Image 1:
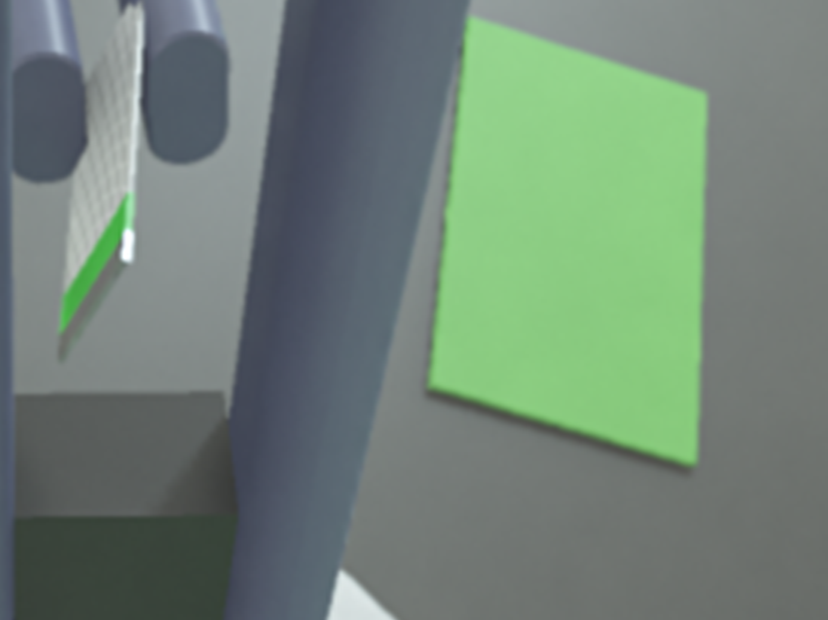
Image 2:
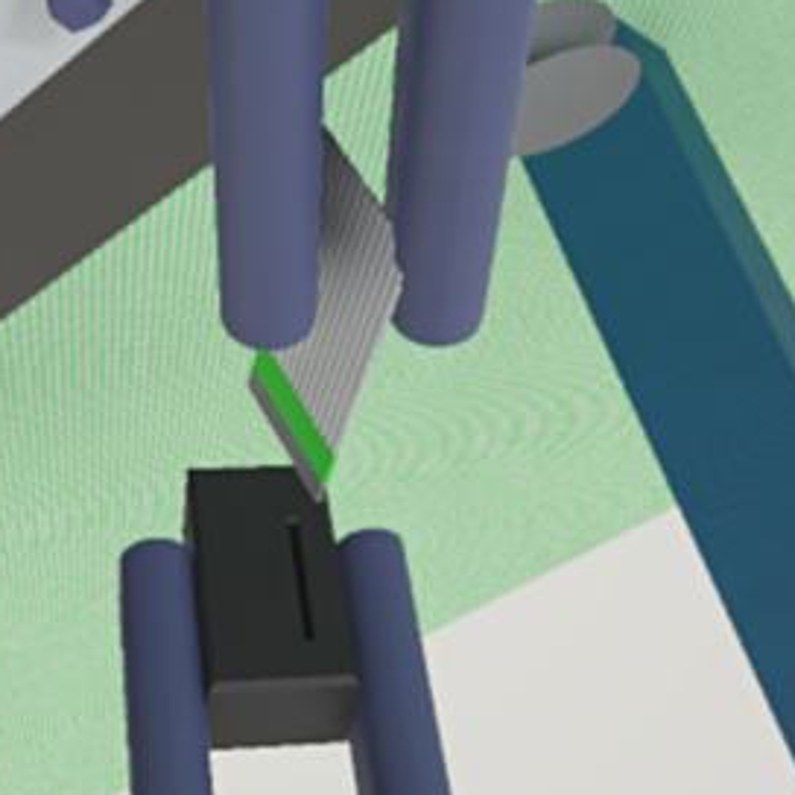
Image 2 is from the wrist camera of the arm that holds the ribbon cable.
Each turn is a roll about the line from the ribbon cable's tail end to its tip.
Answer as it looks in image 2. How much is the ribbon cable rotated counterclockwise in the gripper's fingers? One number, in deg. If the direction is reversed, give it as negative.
27
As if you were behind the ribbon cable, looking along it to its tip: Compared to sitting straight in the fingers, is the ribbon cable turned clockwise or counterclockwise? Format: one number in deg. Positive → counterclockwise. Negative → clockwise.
27
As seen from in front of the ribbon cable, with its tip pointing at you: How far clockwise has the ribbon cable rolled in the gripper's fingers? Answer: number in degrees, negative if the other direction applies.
27
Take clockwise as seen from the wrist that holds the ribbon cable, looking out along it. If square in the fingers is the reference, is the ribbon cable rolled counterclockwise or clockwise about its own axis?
Counterclockwise
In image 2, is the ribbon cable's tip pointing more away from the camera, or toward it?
Away
